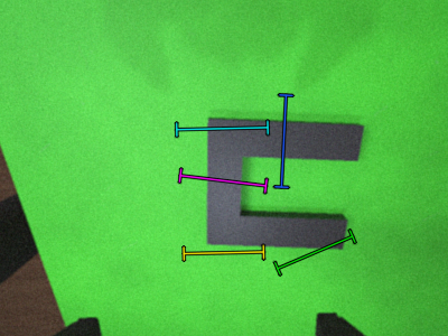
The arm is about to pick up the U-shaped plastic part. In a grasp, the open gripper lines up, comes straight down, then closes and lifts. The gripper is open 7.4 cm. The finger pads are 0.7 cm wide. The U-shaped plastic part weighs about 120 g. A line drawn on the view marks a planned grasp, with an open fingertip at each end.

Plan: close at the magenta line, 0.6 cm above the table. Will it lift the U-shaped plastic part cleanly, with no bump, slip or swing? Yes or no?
Yes
